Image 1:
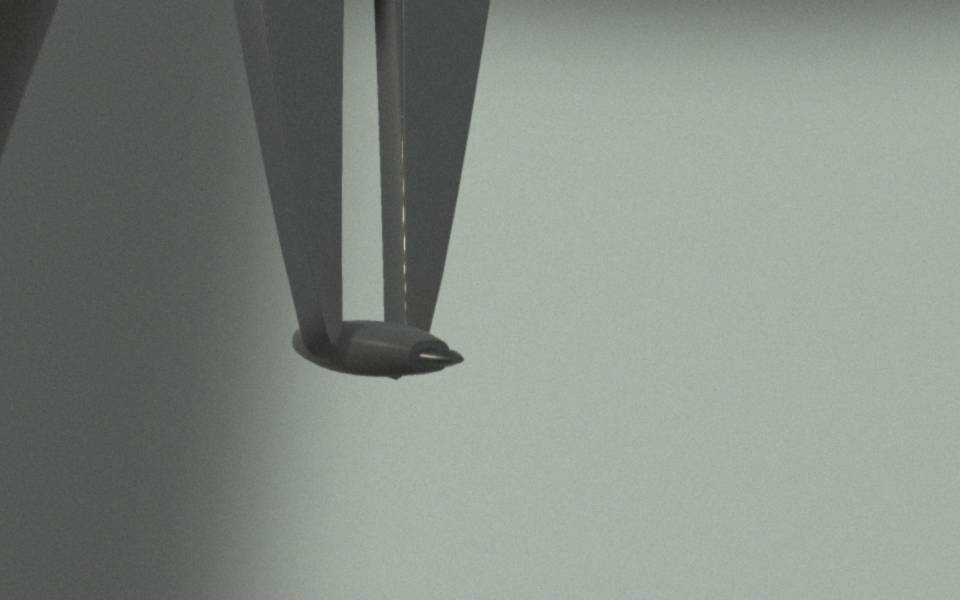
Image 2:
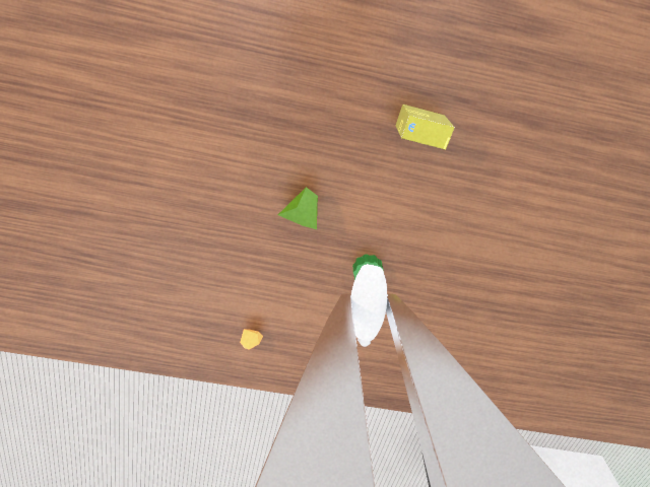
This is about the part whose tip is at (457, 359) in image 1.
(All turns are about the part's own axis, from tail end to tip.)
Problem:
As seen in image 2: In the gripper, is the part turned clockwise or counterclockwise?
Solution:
Clockwise
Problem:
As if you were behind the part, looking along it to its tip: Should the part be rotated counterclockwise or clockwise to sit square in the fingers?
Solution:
Counterclockwise
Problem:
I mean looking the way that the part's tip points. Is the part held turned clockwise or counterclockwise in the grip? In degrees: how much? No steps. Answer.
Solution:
17 degrees clockwise
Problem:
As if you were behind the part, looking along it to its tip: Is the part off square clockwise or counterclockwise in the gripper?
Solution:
Clockwise
